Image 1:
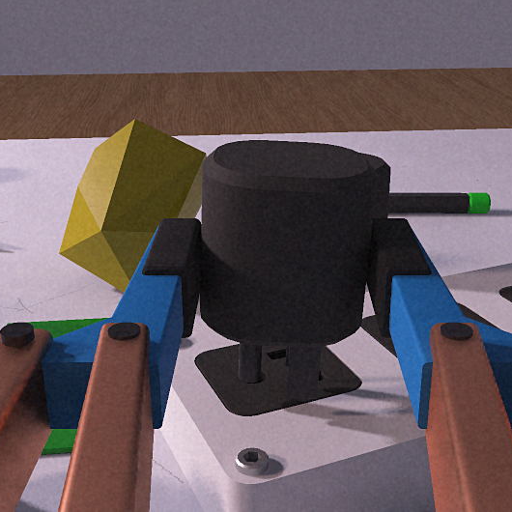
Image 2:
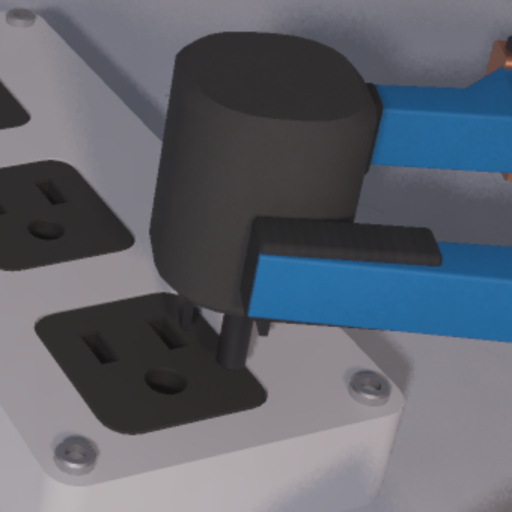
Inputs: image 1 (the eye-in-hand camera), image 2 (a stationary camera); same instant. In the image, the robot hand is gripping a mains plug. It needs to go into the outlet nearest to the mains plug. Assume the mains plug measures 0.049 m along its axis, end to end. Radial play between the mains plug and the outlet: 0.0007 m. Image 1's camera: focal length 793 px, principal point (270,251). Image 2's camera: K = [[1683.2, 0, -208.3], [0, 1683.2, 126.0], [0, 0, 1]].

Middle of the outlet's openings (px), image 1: (276,370)
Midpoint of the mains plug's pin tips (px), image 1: (276,379)
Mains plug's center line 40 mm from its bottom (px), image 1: (287,203)
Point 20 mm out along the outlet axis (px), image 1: (276,291)
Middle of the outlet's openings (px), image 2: (148,358)
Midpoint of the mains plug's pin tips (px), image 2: (225,341)
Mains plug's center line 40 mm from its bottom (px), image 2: (265,128)
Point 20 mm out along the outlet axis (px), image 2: (164,260)
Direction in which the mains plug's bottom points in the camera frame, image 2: [-0.03, 0.88, 0.48]
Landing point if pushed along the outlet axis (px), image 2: (221,363)
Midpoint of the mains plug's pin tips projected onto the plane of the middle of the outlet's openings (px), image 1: (276,398)

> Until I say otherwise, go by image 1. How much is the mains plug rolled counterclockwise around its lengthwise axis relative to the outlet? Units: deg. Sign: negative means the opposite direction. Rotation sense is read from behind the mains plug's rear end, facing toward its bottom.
-24

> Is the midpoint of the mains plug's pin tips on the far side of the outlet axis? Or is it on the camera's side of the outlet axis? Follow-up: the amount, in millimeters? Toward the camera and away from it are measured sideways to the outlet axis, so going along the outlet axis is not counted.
Camera's side, 11.9 mm

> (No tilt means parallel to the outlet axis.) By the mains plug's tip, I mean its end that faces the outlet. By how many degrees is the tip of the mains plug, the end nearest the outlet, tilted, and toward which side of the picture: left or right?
3° to the left

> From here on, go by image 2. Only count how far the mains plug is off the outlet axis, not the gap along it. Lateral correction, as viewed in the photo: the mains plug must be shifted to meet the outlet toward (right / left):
Left

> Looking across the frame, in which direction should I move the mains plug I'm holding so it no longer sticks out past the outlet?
To the left.
